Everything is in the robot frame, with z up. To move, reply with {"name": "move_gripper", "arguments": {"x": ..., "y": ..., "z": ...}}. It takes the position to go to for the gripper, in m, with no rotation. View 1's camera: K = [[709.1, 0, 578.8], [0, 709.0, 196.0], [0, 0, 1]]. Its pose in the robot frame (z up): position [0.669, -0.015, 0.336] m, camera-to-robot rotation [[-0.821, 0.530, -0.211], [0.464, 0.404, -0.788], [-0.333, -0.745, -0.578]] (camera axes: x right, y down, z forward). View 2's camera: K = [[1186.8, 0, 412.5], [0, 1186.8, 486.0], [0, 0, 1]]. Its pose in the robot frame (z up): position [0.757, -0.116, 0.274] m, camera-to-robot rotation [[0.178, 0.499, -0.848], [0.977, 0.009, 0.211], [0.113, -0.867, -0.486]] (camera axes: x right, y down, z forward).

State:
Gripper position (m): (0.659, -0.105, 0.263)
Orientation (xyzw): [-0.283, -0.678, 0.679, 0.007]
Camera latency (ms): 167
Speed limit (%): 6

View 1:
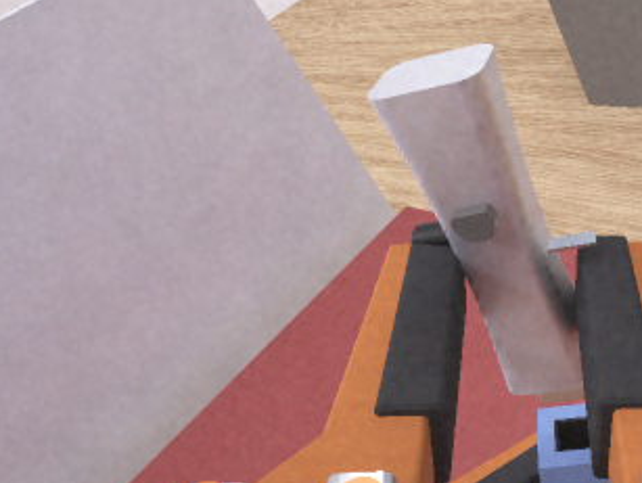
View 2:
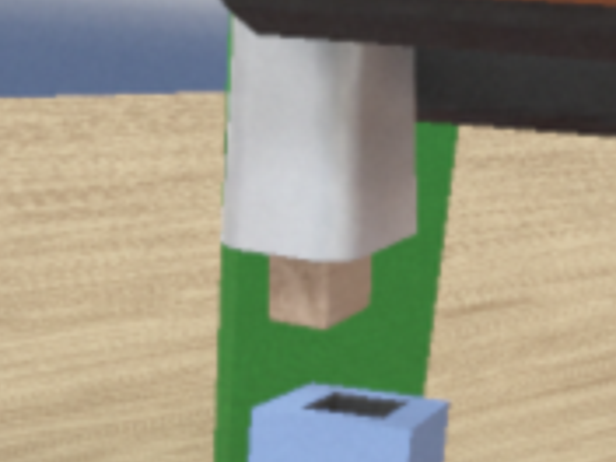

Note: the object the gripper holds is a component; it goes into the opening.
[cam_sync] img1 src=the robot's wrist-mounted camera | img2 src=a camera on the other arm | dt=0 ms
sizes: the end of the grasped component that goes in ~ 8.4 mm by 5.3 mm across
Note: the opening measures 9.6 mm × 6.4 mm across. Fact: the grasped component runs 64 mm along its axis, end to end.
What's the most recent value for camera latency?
167 ms

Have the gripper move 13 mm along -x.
{"name": "move_gripper", "arguments": {"x": 0.646, "y": -0.105, "z": 0.263}}
